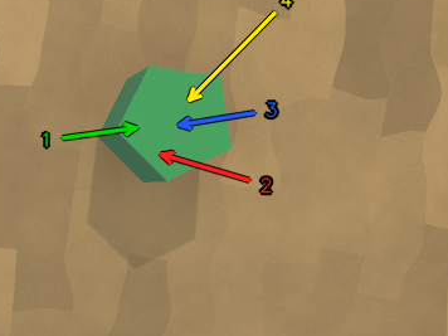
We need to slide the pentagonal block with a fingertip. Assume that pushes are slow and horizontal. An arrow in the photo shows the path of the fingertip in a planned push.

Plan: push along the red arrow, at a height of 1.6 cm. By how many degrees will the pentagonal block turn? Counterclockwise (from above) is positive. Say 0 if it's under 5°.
-28

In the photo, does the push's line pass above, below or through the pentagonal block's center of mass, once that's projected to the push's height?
Below it

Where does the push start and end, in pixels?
From [248, 180] to [161, 154]
